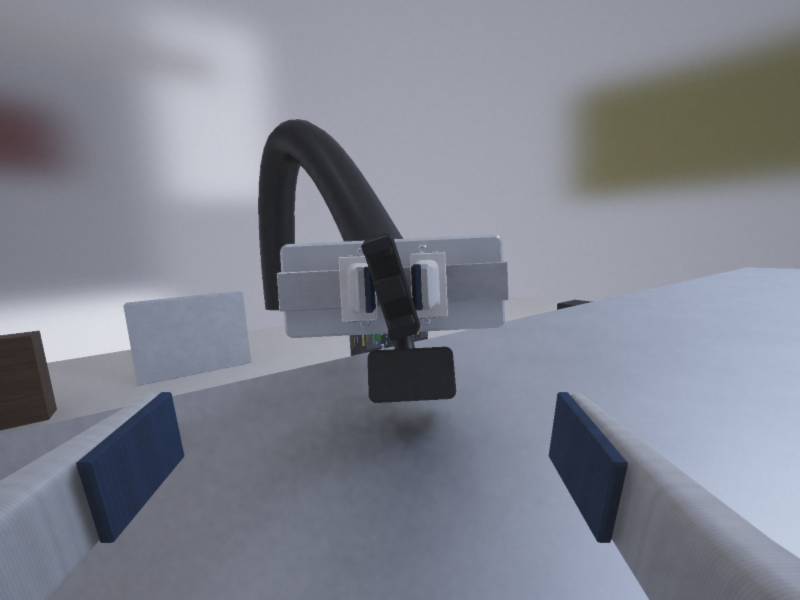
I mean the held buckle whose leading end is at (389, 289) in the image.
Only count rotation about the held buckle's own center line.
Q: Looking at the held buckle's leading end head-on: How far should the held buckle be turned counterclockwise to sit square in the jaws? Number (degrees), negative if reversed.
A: -14.4
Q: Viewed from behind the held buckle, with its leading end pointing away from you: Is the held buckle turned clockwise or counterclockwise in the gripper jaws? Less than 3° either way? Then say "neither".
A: clockwise
